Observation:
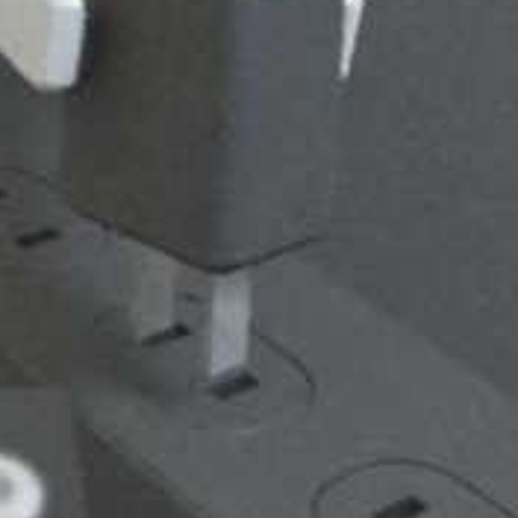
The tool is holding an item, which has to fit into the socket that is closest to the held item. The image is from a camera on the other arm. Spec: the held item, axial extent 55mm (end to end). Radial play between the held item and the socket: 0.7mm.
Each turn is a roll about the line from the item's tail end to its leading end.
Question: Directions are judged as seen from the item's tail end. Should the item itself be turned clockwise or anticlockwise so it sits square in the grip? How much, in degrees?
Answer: 25.1° clockwise
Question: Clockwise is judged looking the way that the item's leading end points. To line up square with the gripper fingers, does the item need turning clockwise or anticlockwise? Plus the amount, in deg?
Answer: 25.1° clockwise
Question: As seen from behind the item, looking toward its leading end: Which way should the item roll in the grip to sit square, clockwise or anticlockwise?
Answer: clockwise
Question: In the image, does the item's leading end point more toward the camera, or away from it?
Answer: away
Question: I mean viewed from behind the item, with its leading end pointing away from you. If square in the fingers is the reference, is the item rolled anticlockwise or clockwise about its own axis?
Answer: anticlockwise
